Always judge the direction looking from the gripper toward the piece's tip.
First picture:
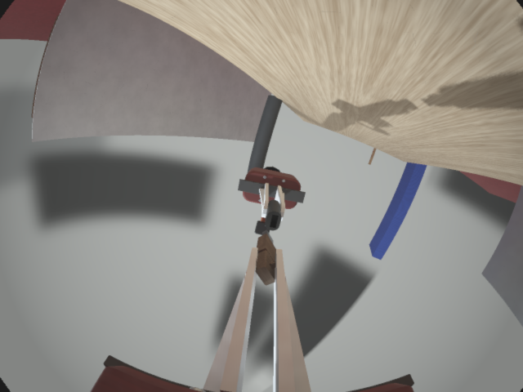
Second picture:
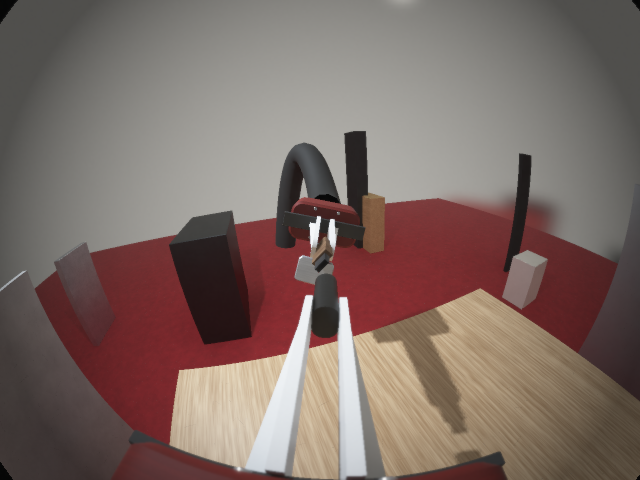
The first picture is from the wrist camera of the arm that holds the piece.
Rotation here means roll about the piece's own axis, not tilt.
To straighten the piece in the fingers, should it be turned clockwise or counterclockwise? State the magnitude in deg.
clockwise, 31°
